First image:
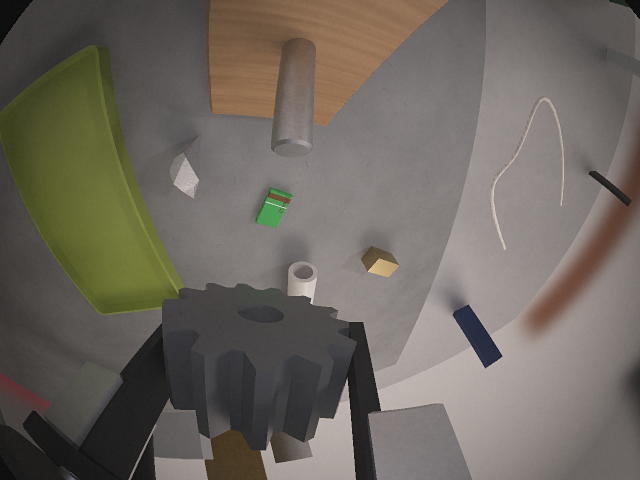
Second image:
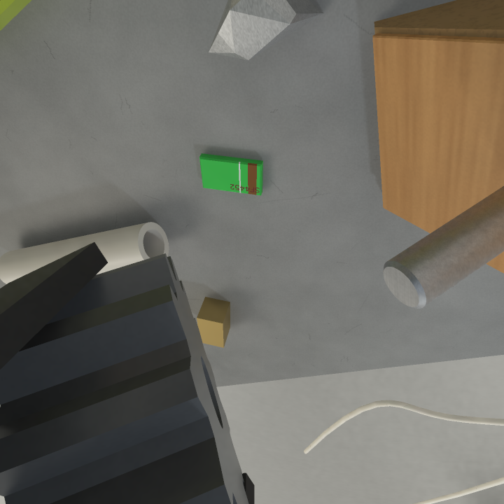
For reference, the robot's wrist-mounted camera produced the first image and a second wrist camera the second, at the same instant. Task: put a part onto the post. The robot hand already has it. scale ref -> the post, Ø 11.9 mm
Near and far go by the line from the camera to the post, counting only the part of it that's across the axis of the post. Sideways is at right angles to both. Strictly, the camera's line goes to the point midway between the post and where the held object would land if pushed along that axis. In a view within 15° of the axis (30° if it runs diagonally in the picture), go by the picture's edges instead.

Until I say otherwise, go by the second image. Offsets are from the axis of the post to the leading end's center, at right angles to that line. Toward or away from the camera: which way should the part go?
Away from the camera

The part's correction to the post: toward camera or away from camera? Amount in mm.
Away from camera, 8 mm.

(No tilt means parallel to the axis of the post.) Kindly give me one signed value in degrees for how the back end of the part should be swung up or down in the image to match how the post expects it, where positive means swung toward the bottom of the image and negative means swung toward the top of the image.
+12°

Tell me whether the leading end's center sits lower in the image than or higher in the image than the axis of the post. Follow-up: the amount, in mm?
higher, 3 mm

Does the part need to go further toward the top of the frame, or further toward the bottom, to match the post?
Further toward the bottom
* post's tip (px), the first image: (291, 150)
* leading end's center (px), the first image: (260, 312)
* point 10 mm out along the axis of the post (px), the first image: (290, 184)
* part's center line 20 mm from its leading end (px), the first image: (253, 375)
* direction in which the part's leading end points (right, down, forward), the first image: [0.19, -0.98, -0.08]
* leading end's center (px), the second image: (211, 391)
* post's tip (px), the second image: (400, 286)
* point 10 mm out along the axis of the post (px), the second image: (363, 311)
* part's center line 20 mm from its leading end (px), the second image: (94, 436)
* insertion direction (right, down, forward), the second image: [0.85, -0.49, 0.20]
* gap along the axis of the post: 44 mm
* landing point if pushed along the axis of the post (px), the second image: (405, 263)
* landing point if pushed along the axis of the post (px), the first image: (263, 145)

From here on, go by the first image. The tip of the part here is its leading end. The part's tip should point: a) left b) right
a

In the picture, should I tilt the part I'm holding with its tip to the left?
Yes

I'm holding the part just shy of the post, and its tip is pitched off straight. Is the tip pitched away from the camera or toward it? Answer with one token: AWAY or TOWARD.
TOWARD
